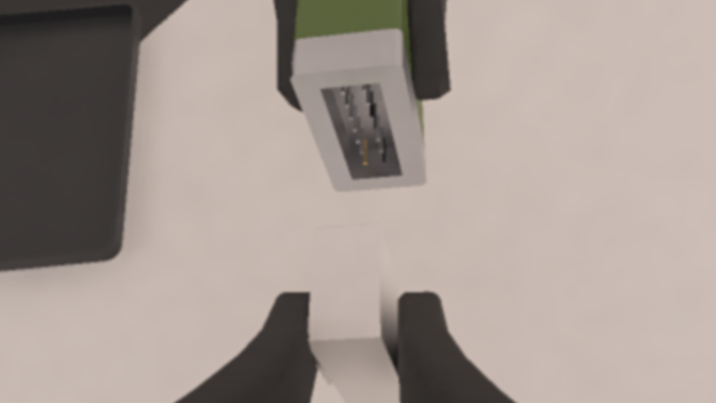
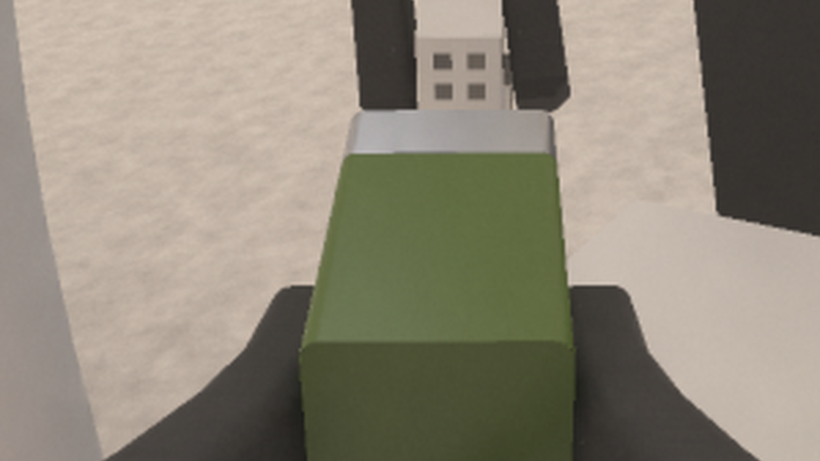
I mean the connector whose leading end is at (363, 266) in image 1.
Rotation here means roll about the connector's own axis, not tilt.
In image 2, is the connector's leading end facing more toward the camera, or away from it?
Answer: toward

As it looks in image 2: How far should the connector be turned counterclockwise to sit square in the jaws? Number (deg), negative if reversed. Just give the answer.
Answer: 8

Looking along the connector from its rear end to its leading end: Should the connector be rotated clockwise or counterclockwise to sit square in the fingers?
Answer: clockwise
